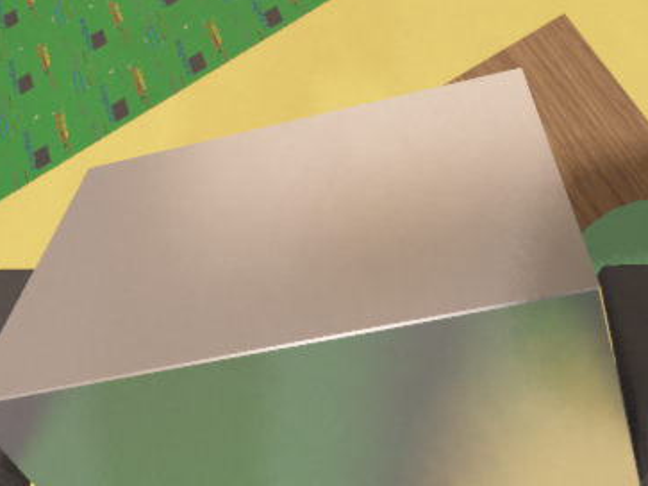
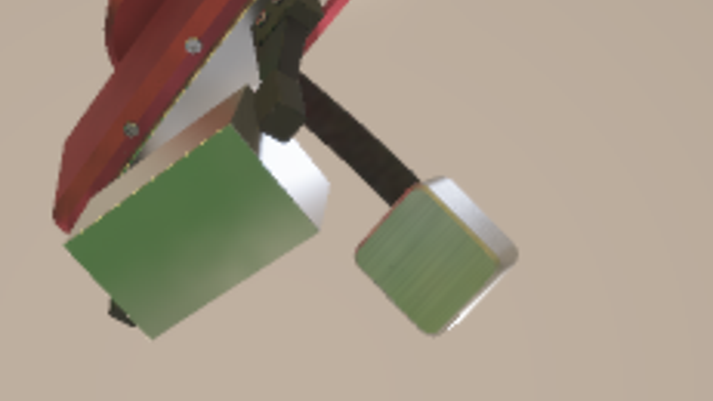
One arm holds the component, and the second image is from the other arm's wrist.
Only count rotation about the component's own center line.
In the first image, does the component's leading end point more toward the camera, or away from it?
Away
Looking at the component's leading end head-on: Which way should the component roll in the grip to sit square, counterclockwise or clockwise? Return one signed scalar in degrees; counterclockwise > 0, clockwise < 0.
+15
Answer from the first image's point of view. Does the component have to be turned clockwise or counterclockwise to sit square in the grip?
Clockwise
